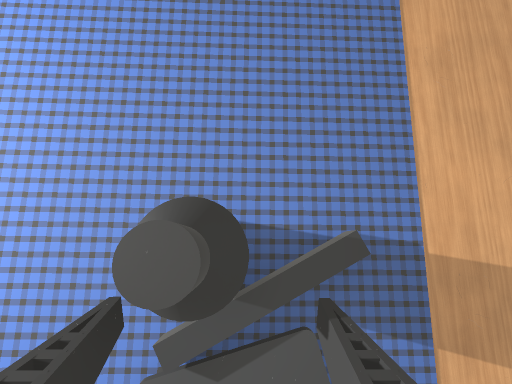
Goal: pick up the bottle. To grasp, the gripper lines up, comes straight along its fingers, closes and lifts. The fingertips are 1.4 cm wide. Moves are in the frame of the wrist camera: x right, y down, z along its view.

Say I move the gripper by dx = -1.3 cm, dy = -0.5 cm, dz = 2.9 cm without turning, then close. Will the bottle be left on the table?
No.

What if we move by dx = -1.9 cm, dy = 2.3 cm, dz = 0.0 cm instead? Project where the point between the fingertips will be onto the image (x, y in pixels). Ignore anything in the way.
(175, 369)

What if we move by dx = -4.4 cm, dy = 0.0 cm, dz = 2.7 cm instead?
(141, 289)

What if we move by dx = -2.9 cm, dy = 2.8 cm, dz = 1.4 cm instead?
(163, 358)

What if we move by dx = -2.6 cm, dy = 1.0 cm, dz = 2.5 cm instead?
(175, 311)

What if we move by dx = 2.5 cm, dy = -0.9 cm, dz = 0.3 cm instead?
(281, 288)

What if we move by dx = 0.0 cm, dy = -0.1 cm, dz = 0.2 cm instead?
(221, 308)

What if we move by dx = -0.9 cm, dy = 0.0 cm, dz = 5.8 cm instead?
(219, 271)

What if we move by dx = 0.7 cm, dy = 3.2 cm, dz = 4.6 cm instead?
(243, 333)
